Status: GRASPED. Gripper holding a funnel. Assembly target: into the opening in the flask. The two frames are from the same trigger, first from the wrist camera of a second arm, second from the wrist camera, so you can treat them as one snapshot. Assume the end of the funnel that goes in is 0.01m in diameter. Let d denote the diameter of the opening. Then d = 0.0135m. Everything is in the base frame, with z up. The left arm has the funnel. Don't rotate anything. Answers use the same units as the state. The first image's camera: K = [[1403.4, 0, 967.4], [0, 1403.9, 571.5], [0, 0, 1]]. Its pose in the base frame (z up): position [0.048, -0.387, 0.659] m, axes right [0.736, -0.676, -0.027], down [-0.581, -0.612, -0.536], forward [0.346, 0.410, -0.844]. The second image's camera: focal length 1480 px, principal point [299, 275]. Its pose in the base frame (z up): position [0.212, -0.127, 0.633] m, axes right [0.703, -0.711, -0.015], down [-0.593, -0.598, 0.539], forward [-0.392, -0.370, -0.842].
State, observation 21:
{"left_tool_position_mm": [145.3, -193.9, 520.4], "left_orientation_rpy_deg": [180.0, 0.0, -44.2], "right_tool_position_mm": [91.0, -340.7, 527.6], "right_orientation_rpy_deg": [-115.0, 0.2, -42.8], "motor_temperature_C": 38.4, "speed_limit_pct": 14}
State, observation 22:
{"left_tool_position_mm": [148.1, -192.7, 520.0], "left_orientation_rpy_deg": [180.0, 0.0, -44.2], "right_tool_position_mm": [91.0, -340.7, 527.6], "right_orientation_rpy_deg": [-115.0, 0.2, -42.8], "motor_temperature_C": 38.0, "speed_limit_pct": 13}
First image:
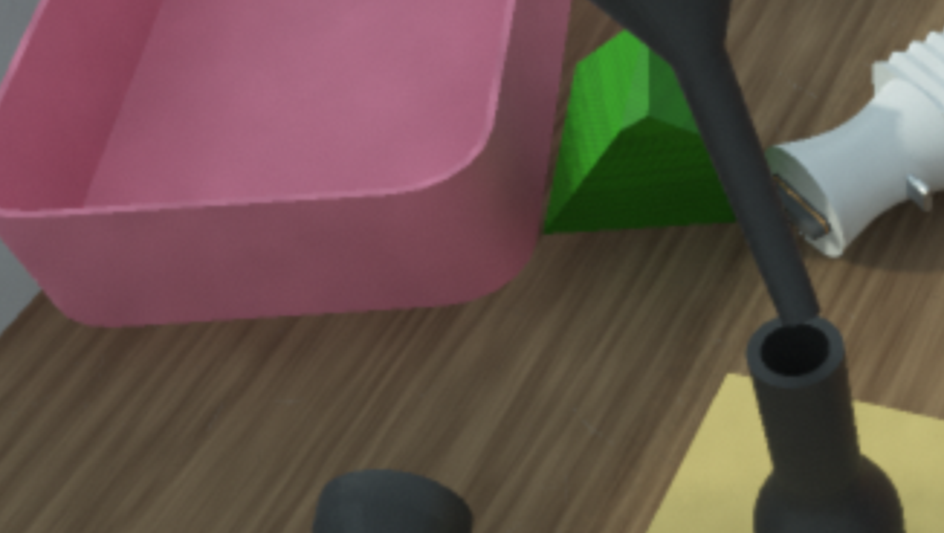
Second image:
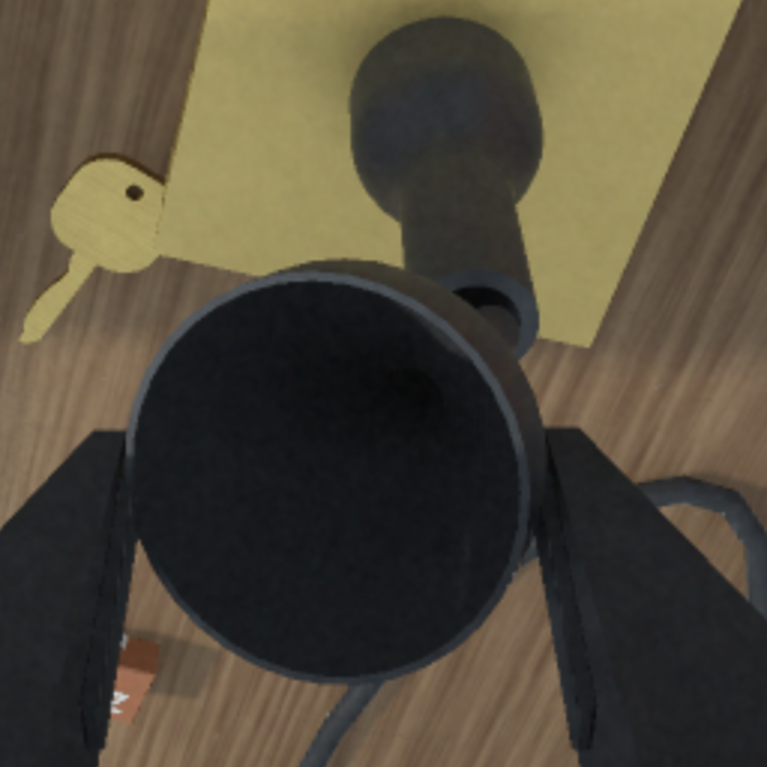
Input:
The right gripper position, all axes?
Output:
[91.0, -340.7, 527.6]
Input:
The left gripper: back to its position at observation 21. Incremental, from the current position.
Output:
[-2.8, -1.2, 0.4]
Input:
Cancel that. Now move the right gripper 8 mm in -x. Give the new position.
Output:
[83.0, -340.7, 527.6]
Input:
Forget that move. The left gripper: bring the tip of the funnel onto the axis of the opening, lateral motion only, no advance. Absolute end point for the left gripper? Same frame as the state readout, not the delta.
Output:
[144.9, -193.5, 520.0]
